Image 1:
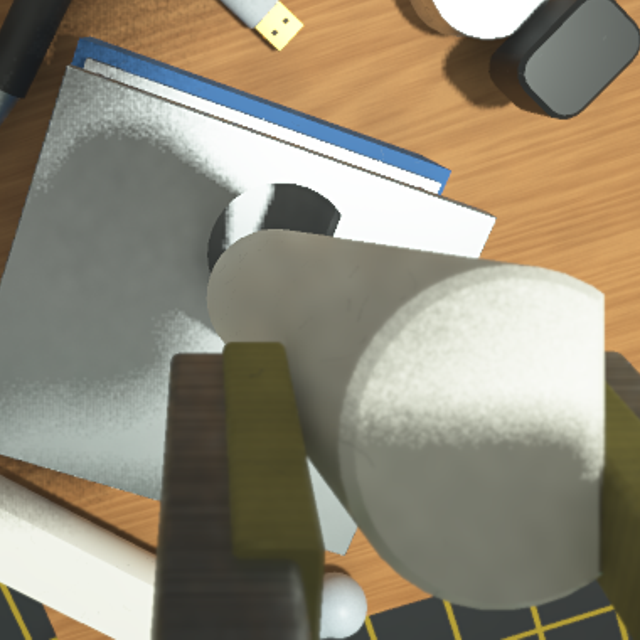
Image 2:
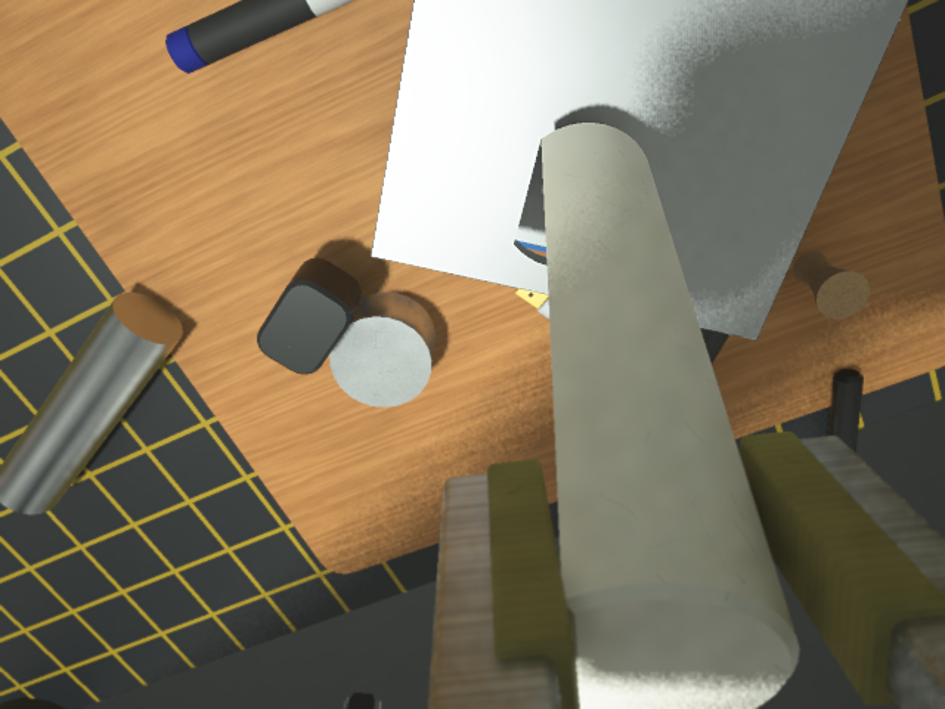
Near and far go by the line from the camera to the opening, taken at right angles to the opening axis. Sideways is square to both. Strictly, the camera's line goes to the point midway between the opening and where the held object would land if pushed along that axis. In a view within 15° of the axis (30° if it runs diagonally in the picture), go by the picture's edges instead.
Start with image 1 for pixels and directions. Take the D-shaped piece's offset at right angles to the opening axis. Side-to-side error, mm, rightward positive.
-5.5 mm
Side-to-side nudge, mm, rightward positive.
5.5 mm
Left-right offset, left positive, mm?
5.5 mm
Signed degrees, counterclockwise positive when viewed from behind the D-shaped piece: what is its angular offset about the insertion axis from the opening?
+20
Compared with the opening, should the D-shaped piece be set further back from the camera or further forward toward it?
Further forward
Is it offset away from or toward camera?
Away
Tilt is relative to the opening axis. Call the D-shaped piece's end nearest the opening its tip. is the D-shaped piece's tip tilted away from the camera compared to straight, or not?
yes
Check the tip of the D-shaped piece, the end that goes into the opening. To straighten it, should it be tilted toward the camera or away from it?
Toward the camera
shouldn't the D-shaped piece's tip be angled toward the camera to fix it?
yes
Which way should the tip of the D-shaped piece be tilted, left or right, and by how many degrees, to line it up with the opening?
Right, 8 degrees
